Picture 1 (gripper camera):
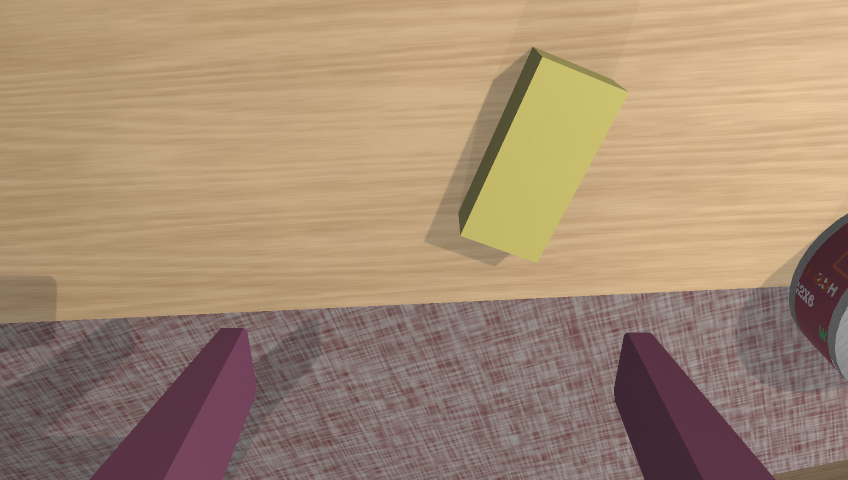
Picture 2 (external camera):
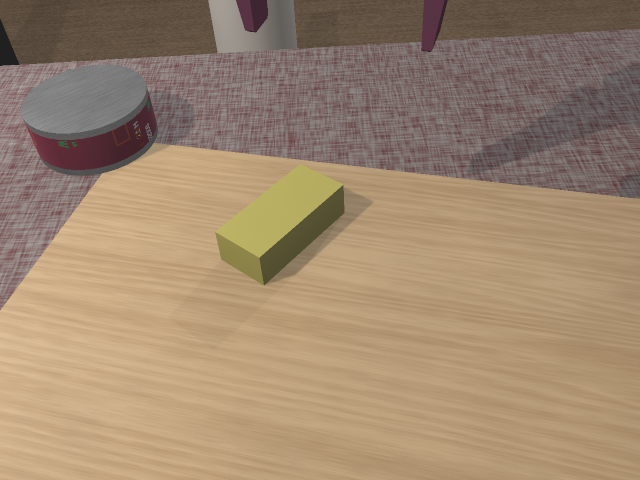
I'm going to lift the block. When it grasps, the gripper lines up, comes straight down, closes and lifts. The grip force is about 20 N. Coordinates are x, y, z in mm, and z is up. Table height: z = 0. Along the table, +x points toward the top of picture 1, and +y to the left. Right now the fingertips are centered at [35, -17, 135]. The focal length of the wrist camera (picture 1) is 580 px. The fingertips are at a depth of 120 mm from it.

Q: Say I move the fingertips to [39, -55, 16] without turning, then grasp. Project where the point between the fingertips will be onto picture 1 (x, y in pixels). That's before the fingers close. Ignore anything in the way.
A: [534, 157]

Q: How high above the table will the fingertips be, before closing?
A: 16 mm

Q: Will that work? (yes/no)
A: yes
